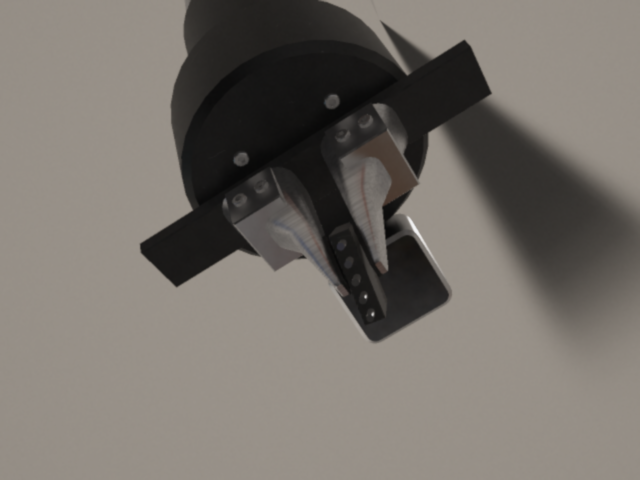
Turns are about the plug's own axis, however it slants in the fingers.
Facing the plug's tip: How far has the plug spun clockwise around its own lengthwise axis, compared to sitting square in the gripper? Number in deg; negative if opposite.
9.3
